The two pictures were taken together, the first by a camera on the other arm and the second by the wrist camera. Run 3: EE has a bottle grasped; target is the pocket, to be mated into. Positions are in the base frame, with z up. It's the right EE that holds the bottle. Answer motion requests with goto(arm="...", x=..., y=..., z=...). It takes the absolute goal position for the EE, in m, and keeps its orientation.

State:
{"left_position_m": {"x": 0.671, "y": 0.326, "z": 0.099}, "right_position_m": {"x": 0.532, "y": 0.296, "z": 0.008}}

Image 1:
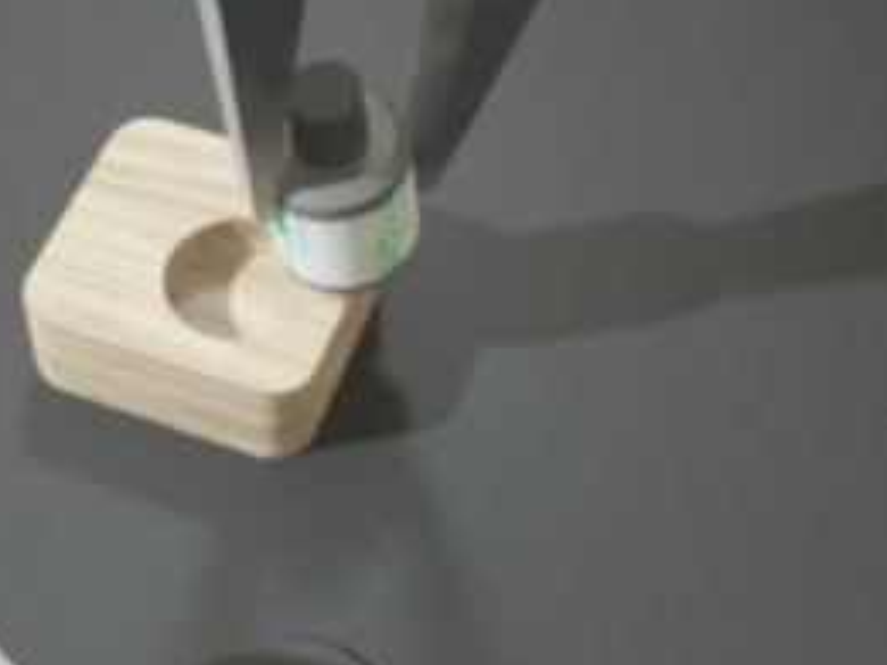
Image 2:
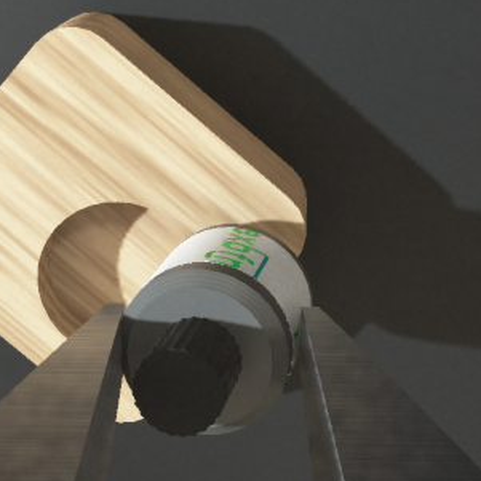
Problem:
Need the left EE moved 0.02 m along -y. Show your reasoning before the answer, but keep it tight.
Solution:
Now at {"x": 0.671, "y": 0.326, "z": 0.099}
Move by {"x": 0.000, "y": -0.020, "z": 0.000}
x: 0.671 + 0.000 = 0.671
y: 0.326 - 0.020 = 0.306
z: 0.099 + 0.000 = 0.099
=> goto(arm="left", x=0.671, y=0.306, z=0.099)
